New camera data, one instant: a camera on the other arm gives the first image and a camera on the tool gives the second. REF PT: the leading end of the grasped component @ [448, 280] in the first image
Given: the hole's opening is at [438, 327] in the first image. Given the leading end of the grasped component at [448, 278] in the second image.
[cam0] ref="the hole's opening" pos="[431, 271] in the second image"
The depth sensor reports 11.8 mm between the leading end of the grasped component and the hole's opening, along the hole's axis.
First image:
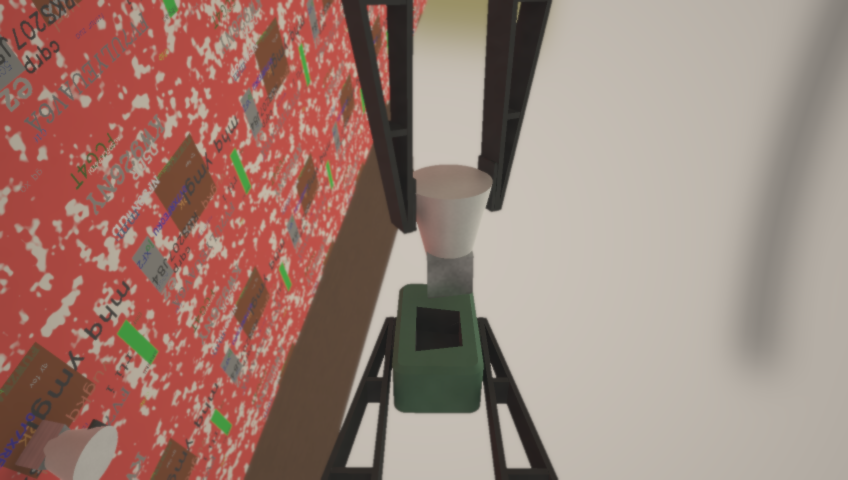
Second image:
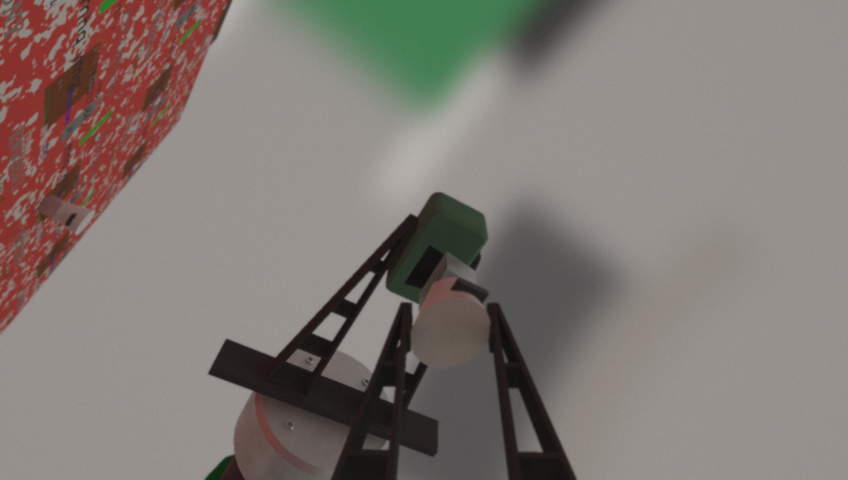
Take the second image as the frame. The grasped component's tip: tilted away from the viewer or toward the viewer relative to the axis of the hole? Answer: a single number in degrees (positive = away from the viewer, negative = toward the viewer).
3
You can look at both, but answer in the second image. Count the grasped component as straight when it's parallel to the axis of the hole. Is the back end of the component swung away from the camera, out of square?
No
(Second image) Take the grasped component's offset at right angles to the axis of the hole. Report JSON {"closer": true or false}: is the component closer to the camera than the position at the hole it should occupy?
{"closer": true}
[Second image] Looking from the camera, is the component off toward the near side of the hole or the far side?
Near side
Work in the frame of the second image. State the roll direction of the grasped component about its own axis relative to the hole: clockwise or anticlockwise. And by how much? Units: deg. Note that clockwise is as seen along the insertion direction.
Anticlockwise, 1 deg
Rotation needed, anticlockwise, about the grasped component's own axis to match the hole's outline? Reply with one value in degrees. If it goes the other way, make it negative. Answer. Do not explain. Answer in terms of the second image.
-1
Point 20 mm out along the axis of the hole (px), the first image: [439, 270]
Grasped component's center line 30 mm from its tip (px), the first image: [448, 186]
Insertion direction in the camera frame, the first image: [0.00, 0.89, 0.47]
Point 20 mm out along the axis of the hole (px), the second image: [430, 303]
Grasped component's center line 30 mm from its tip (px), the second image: [449, 330]
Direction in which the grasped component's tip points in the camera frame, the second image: [0.02, -0.48, 0.88]
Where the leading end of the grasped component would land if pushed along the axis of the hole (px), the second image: [447, 260]
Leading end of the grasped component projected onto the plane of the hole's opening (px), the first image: [447, 312]
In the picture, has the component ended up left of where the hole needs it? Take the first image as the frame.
No
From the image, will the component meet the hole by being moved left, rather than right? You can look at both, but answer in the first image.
Yes
